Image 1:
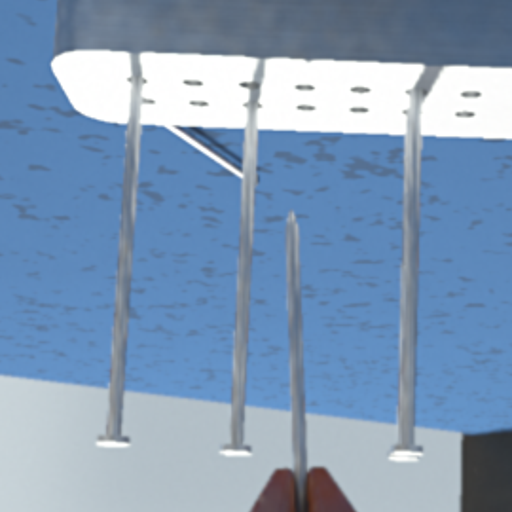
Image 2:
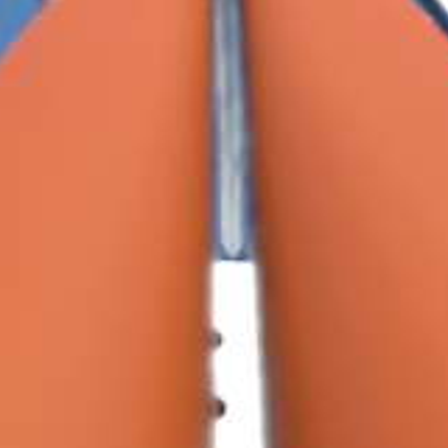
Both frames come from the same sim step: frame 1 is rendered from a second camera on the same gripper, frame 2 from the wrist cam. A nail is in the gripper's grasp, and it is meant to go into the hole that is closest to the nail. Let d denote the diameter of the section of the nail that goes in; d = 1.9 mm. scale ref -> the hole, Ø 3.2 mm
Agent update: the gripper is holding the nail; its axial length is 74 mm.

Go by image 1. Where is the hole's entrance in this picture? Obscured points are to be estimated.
[305, 107]
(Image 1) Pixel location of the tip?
[291, 209]
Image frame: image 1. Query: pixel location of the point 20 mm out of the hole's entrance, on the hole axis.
[300, 246]
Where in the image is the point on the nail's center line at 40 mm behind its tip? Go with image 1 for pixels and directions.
[301, 503]
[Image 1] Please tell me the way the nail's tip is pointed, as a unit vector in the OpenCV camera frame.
[-0.05, -0.97, 0.22]
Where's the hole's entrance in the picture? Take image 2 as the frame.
[209, 339]
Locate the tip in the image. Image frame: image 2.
[233, 257]
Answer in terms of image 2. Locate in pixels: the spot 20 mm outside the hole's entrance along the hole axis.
[219, 207]
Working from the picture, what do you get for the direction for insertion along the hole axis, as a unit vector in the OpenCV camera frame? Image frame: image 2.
[-0.04, 0.78, 0.63]
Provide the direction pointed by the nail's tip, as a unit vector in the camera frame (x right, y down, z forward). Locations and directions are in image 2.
[0.04, 0.74, 0.67]
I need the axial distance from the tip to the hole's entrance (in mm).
15.4 mm
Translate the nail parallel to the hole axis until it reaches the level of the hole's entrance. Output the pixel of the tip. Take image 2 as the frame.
[224, 357]
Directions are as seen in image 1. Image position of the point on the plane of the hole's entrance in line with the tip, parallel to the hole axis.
[295, 102]
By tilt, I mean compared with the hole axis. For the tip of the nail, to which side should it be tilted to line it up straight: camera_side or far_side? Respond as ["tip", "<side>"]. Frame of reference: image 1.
["tip", "camera_side"]
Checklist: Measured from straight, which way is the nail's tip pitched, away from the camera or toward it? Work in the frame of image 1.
The tip is pitched 3° away from the camera.
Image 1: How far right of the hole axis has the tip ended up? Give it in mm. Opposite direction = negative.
-1.4
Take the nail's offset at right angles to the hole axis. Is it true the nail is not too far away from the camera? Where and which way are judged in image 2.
Yes
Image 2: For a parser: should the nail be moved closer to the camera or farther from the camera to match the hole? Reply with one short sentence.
It should be moved farther from the camera.
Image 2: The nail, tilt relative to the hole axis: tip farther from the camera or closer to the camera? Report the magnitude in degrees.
Farther, 3 deg
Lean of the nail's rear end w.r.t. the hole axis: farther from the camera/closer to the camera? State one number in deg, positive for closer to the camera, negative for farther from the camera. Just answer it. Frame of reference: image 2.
3
